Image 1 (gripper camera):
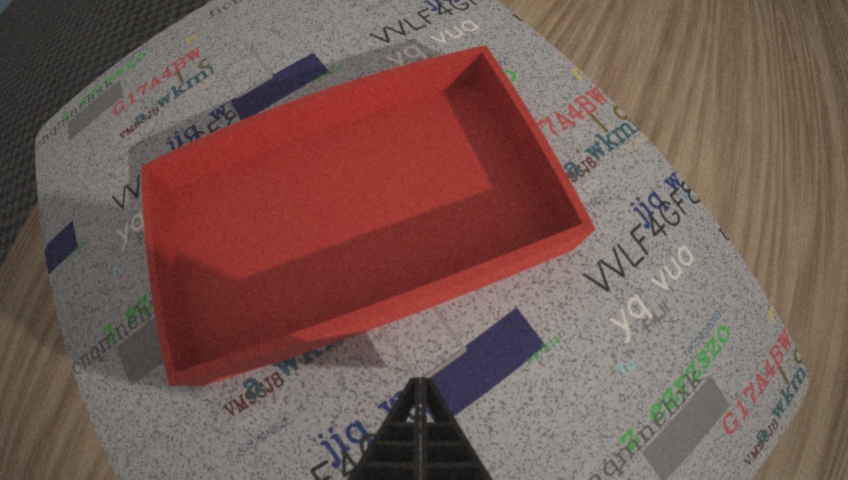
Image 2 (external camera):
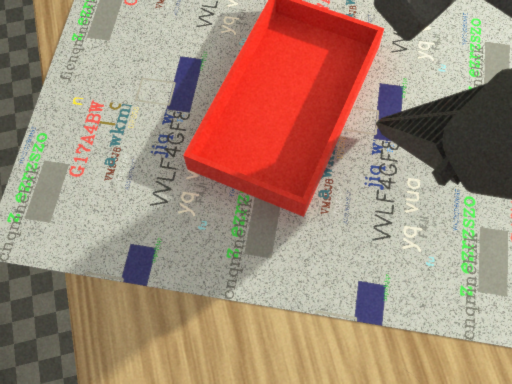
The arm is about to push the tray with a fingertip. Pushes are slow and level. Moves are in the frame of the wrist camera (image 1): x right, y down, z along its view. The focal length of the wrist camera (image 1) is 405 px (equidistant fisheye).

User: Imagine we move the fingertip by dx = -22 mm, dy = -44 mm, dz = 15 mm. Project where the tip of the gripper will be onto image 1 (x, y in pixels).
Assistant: (359, 256)

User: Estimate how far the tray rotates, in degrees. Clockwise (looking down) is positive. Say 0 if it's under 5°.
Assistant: 0

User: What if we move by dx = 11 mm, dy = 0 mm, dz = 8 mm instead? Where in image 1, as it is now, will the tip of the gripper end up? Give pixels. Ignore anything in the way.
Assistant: (453, 380)

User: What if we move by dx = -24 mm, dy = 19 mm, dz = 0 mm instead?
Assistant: (351, 435)

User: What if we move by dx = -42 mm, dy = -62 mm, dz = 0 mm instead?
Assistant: (293, 204)

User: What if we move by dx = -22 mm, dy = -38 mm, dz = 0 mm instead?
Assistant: (352, 277)

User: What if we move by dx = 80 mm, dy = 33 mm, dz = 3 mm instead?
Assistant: (622, 448)
